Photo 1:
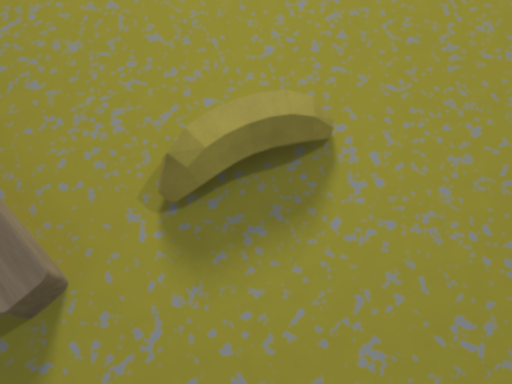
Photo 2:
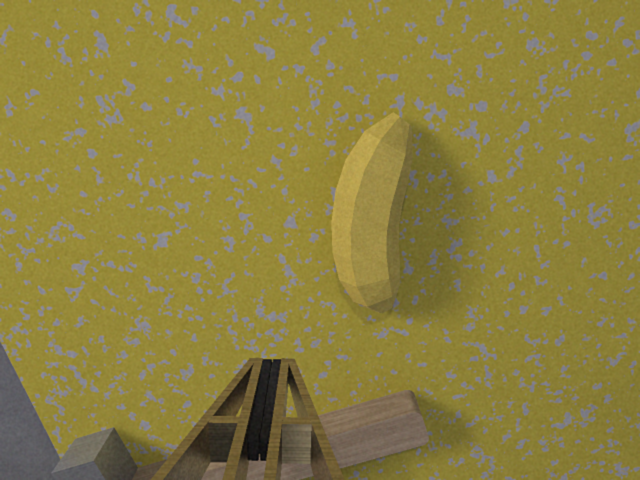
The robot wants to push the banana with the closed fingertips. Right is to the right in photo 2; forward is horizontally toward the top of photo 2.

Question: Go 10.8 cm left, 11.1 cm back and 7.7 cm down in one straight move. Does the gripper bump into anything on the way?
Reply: No.
